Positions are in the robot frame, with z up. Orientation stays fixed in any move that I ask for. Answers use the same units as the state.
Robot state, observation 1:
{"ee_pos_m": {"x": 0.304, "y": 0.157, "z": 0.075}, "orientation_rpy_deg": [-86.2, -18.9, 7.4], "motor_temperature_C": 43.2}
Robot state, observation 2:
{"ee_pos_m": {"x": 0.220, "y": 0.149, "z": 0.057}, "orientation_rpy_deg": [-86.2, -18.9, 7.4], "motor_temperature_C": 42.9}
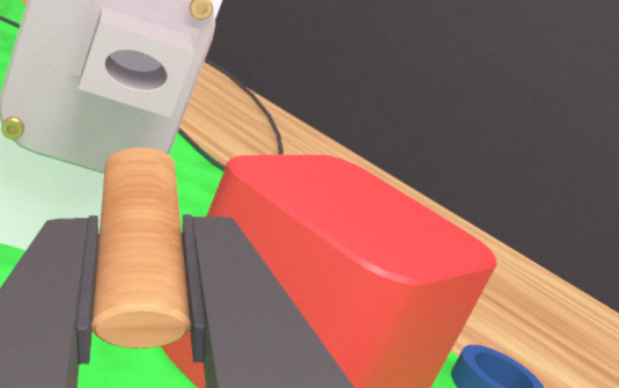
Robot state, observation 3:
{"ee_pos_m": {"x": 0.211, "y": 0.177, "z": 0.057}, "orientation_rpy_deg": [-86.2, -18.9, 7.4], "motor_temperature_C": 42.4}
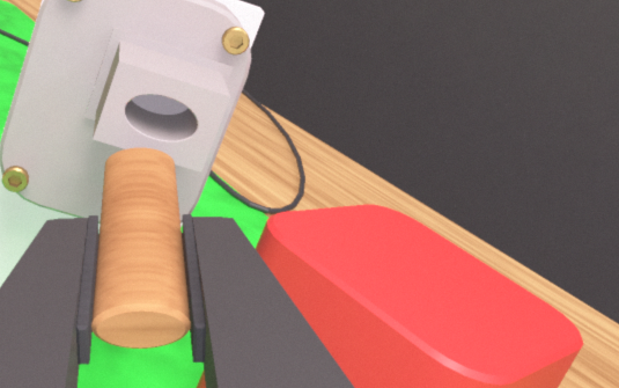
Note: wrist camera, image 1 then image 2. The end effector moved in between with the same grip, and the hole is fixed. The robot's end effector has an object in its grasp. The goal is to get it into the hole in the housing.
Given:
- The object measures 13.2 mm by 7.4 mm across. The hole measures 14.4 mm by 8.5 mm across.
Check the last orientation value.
[-86.2, -18.9, 7.4]
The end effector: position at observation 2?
{"x": 0.220, "y": 0.149, "z": 0.057}
